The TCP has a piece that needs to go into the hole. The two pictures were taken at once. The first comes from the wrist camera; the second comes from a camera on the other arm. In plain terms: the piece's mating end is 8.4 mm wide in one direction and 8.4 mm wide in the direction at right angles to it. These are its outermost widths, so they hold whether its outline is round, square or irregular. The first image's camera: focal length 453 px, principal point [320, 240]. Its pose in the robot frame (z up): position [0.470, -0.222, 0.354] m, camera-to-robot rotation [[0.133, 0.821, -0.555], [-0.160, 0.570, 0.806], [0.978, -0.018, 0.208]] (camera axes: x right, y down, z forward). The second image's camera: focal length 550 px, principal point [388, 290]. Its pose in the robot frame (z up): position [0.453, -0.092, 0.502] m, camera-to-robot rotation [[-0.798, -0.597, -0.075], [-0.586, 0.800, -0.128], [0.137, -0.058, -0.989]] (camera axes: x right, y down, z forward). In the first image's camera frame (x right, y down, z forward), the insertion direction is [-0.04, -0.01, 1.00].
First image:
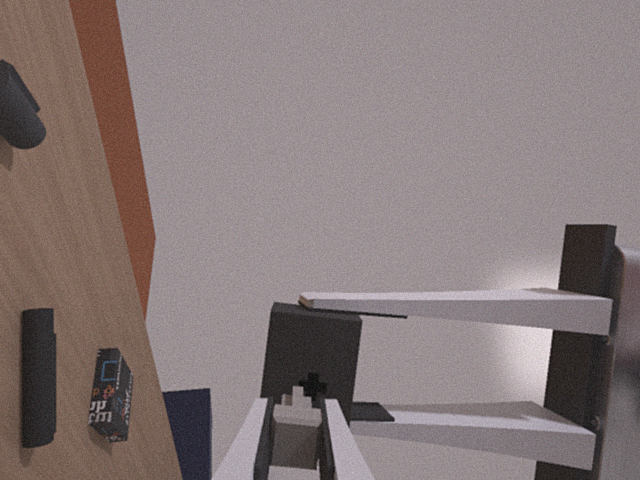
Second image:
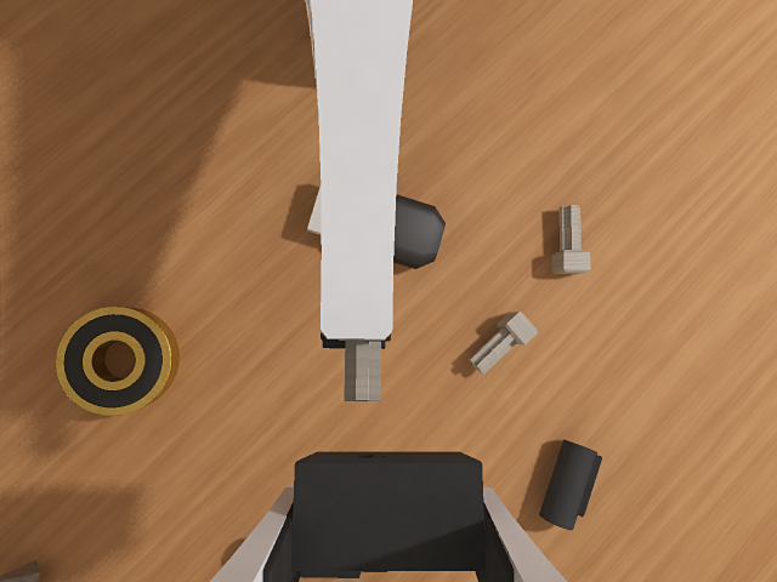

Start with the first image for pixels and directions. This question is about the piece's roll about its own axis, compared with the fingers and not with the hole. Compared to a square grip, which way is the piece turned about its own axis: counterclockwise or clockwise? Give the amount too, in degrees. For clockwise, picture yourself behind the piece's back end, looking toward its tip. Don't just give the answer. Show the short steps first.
Across its tip, its midline runs from [282, 399] to [310, 402]
Square in the fingers, that would run from [282, 400] to [310, 400]
So it's rolled about 5° clockwise
=> Clockwise, 5 degrees
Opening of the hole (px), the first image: [312, 387]
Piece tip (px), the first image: [296, 400]
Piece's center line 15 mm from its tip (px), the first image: [295, 421]
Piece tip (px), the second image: [362, 400]
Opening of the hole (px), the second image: [364, 456]
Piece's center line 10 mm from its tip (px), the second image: [363, 357]
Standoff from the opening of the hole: 11.9 mm
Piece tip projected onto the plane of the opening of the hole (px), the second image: [362, 454]
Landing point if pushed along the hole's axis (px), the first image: [296, 387]
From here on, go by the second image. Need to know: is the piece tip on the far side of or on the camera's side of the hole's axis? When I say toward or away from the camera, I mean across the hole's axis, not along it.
Far side
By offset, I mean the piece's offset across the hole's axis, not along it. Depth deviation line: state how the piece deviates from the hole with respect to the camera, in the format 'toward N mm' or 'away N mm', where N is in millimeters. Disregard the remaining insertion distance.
away 5.1 mm
